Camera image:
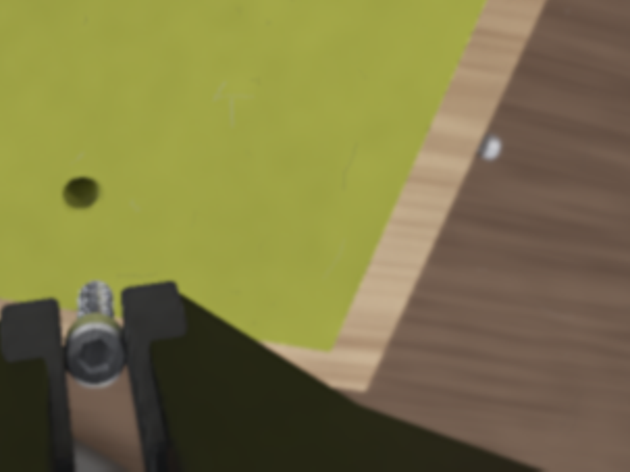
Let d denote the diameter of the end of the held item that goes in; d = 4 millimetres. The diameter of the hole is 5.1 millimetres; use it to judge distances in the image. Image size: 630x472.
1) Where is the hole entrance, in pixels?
(81, 195)
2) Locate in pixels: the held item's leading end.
(95, 297)
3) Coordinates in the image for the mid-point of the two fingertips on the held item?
(92, 328)
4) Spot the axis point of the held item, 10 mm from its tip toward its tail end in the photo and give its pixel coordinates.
(95, 327)
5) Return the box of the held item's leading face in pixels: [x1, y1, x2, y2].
[78, 279, 113, 314]
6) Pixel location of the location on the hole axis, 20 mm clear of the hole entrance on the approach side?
(95, 289)
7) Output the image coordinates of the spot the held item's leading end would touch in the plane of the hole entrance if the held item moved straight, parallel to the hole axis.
(80, 194)
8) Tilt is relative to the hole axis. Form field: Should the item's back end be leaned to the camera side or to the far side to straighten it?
The back end should be leaned 21° to the far side.
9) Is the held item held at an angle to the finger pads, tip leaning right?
Yes
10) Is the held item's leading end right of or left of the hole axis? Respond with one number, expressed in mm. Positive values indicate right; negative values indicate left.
-0.1
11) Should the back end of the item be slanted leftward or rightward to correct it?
It should be slanted rightward.
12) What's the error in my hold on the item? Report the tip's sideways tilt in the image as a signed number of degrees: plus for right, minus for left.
3°
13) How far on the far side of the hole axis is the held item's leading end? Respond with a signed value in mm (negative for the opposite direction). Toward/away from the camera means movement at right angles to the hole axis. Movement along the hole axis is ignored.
-0.2
